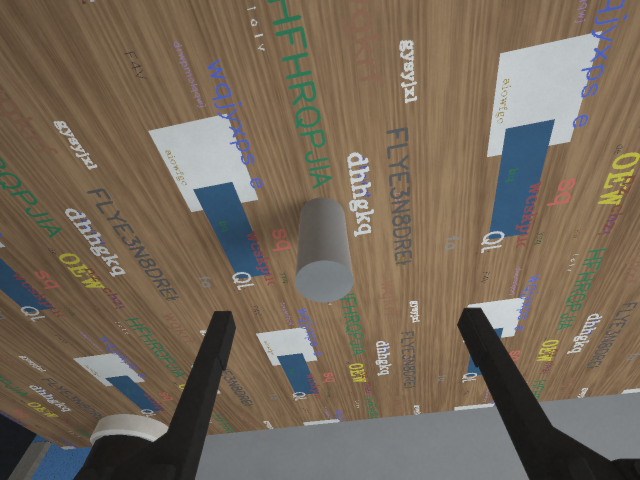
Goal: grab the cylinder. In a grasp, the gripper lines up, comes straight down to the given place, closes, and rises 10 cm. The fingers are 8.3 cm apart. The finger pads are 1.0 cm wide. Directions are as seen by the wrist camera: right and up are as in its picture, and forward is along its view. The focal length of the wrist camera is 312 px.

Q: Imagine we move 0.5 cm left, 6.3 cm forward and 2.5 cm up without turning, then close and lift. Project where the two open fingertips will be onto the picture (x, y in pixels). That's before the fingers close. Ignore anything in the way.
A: (254, 246) and (400, 244)

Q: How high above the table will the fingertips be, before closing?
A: 3.6 cm

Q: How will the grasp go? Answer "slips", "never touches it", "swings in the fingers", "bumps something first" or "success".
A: success
